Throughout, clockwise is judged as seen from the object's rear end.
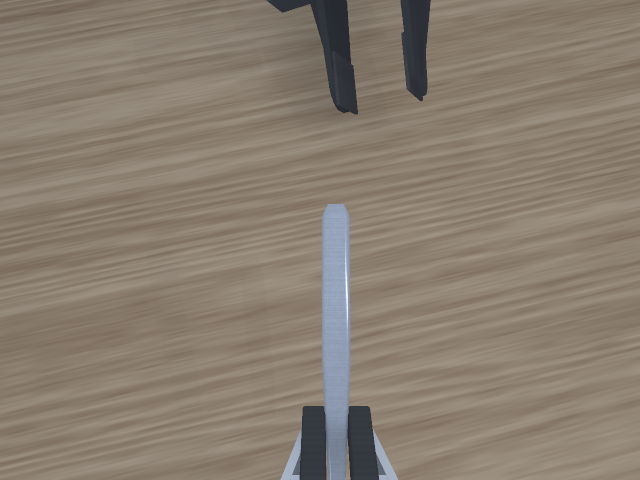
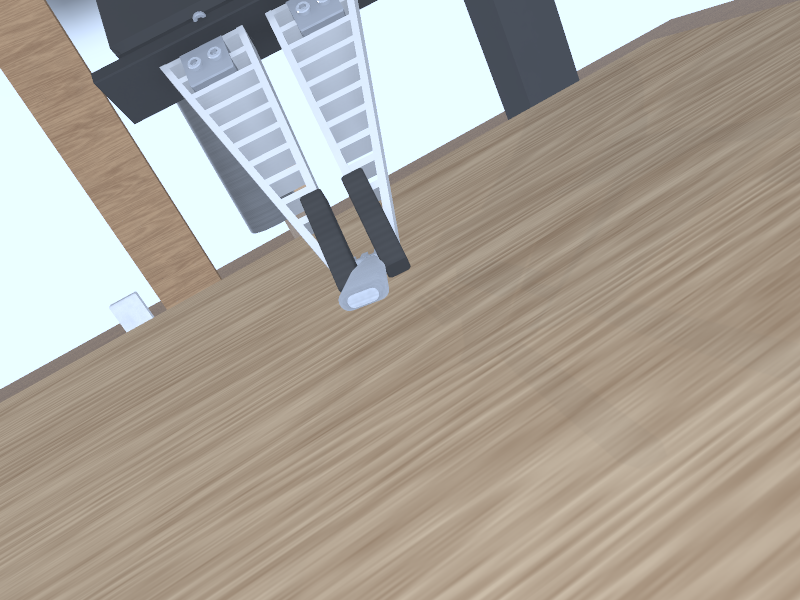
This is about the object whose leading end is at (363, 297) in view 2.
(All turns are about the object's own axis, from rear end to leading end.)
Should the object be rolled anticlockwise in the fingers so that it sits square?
No
